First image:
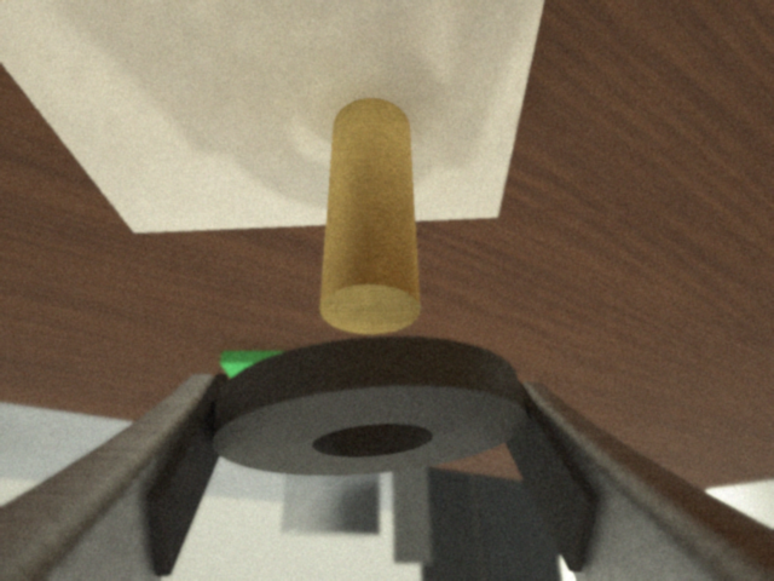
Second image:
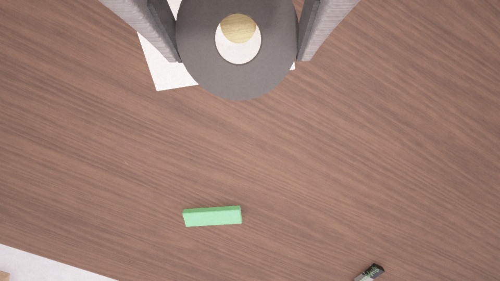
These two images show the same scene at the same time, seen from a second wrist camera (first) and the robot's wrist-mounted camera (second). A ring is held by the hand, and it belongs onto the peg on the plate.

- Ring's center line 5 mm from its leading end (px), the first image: [372, 434]
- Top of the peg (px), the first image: [370, 311]
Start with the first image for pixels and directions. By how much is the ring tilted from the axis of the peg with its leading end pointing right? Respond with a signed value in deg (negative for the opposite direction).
-4
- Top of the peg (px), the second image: [238, 23]
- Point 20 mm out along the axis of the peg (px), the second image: [234, 20]
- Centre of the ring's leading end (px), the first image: [370, 400]
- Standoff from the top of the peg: 11.9 mm
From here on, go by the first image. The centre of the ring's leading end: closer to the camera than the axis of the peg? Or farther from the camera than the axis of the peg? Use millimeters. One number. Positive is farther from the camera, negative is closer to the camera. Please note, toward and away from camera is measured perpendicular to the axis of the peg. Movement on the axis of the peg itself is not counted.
5.9
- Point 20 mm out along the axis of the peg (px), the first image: [369, 446]
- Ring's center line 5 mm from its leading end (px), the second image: [238, 40]
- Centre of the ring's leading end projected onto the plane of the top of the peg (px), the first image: [370, 329]
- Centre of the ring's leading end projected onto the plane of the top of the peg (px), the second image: [239, 39]
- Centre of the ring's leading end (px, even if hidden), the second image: [238, 39]
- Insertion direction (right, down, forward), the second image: [0.01, -0.43, 0.90]
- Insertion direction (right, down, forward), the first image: [-0.01, -0.85, 0.53]
